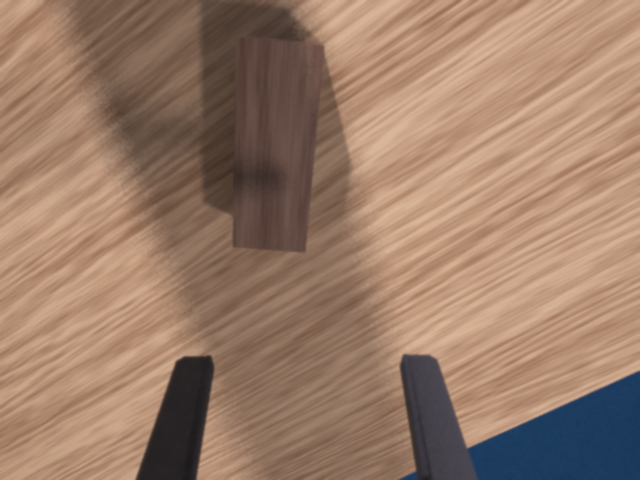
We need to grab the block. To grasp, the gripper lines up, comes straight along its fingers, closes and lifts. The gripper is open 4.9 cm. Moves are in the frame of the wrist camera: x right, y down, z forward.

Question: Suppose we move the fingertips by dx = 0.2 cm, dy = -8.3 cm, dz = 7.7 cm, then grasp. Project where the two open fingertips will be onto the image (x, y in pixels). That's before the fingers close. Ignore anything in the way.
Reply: [261, 119] and [374, 120]

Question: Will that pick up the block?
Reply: No
